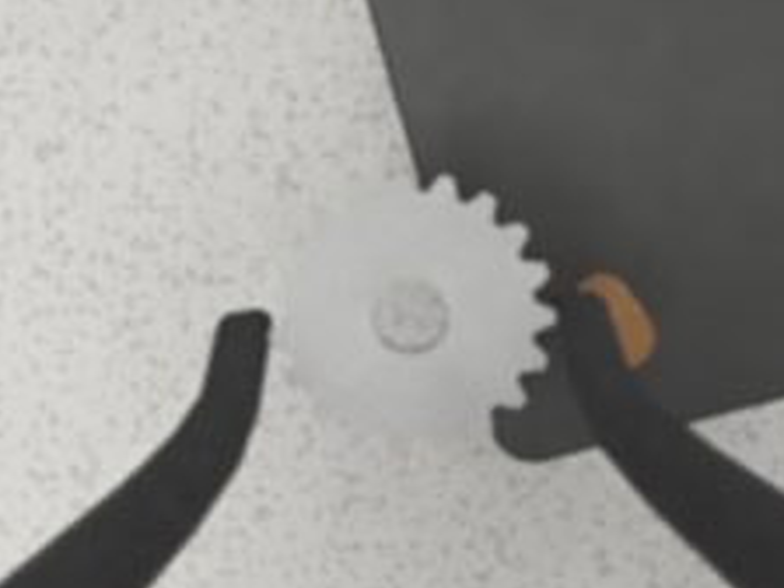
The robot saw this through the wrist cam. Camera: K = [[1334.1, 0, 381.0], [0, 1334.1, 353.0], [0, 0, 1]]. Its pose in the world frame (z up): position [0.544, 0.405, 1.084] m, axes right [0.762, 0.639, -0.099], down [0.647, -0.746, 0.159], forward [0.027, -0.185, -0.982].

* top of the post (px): [621, 338]
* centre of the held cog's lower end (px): [410, 311]
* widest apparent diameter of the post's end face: 41 px
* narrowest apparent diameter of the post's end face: 40 px
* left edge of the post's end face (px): [600, 338]
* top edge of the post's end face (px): [621, 318]
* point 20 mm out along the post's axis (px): [637, 368]
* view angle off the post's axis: 10°
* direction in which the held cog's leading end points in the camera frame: [0.02, -0.09, 1.00]
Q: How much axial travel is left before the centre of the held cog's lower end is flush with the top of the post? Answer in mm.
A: Hard to tell from nearly end-on: about 0 to 8 mm. A look from the side would help.
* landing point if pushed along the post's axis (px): [412, 308]
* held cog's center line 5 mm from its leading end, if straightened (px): [407, 317]
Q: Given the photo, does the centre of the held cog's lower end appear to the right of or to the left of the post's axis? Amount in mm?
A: left, 24 mm
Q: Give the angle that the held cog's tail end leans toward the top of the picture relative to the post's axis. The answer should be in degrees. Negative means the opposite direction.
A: +4
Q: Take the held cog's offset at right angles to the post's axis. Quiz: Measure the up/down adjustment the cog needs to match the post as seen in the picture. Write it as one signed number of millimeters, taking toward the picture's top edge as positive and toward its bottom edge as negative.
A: -3 mm
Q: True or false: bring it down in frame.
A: True
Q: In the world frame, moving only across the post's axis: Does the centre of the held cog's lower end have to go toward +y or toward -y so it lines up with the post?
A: +y
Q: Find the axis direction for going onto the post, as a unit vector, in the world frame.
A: [0.00, 0.00, -1.00]
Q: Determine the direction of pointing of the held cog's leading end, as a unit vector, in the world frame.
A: [-0.02, -0.10, -0.99]
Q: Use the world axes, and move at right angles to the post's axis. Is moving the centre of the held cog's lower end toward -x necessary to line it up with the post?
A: no
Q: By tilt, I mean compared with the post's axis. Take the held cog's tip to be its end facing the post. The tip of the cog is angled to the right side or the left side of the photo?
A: It is angled to the left side.
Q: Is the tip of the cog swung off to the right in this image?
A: No.
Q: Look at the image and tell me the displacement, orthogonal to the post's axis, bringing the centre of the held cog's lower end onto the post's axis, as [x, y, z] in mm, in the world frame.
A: [20.3, 12.9, 0.0]
